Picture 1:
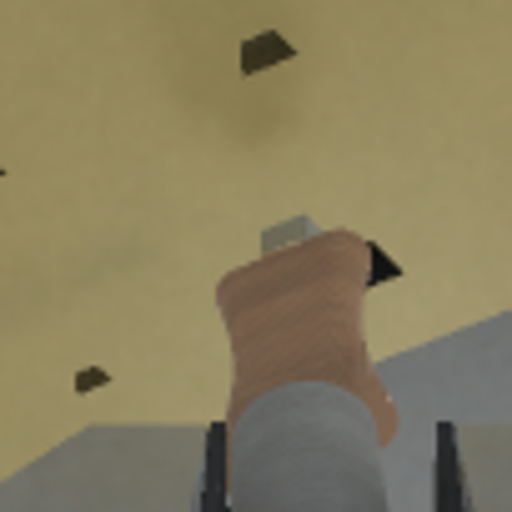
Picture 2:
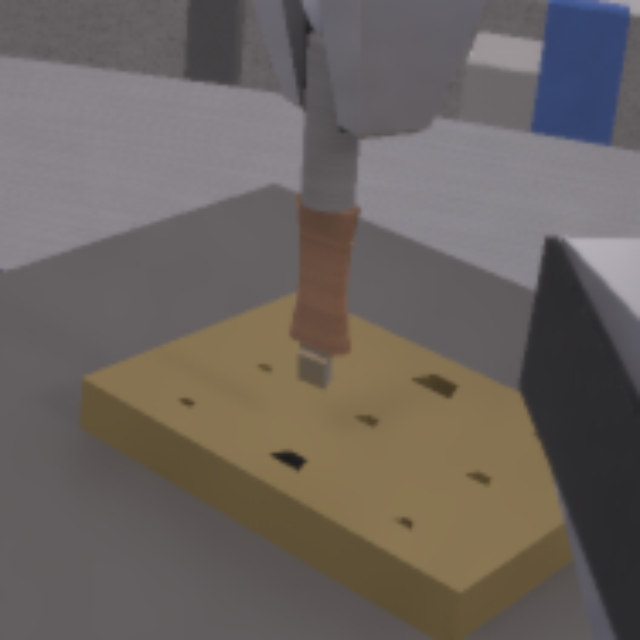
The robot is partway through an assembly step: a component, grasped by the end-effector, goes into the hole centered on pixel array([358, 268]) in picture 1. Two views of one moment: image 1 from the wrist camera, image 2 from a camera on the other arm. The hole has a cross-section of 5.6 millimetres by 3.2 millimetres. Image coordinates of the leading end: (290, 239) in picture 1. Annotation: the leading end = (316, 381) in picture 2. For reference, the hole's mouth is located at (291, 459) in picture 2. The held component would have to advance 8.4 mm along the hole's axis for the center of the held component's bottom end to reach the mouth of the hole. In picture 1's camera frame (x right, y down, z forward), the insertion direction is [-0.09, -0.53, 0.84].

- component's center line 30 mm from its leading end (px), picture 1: (307, 484)
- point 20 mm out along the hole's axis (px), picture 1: (392, 399)
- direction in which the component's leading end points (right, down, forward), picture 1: [-0.05, -0.55, 0.83]
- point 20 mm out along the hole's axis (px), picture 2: (305, 326)
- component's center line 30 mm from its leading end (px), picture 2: (329, 173)
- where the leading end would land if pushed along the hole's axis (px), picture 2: (310, 434)
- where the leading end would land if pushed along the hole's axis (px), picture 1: (282, 193)

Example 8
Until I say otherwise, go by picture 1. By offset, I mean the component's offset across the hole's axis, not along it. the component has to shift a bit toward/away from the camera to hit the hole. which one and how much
away, 6 mm

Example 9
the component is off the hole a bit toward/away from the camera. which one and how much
toward, 6 mm

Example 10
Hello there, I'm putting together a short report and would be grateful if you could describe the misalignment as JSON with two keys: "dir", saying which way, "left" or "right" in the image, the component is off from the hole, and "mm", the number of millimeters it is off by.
{"dir": "left", "mm": 4}

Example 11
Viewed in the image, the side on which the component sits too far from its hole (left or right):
Left

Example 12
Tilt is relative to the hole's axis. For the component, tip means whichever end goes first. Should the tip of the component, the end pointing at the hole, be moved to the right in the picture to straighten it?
No

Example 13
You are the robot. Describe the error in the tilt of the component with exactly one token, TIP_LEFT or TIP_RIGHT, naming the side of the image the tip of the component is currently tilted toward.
TIP_RIGHT
